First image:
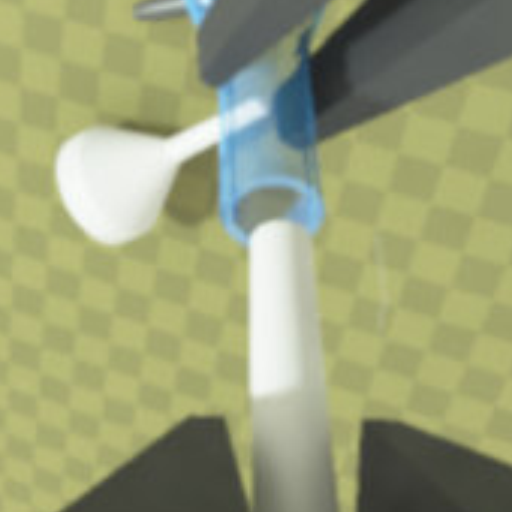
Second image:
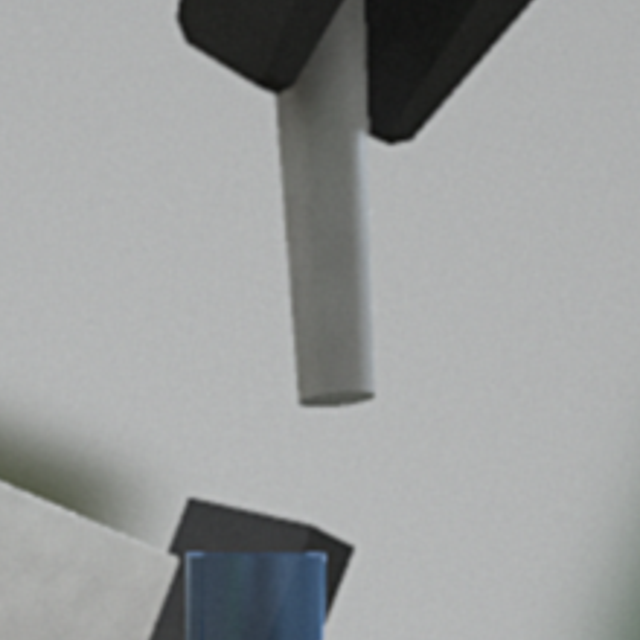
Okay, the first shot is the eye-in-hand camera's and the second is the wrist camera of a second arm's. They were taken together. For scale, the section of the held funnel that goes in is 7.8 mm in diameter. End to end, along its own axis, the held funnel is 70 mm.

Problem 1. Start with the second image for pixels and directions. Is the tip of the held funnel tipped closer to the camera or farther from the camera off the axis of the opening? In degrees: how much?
Closer, 3.4°

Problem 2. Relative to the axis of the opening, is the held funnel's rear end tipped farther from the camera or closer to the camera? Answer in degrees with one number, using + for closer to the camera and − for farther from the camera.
-3.4

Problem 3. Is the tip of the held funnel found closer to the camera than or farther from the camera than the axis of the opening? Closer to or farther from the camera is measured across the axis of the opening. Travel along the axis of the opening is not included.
Closer

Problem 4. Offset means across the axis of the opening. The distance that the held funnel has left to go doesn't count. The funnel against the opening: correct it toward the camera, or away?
away
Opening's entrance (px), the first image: (272, 214)
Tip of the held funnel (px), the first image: (280, 240)
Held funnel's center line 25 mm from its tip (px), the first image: (292, 453)
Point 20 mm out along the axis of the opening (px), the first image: (280, 344)
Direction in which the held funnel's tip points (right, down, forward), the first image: [0.02, -0.79, 0.61]
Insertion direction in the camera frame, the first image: [0.02, -0.73, 0.68]
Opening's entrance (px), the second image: (255, 553)
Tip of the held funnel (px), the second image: (336, 399)
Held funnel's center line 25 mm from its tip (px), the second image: (320, 91)
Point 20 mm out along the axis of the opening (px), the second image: (258, 324)
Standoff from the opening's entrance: 12.7 mm
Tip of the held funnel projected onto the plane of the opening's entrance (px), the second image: (333, 554)
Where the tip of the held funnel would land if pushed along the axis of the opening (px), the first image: (275, 161)
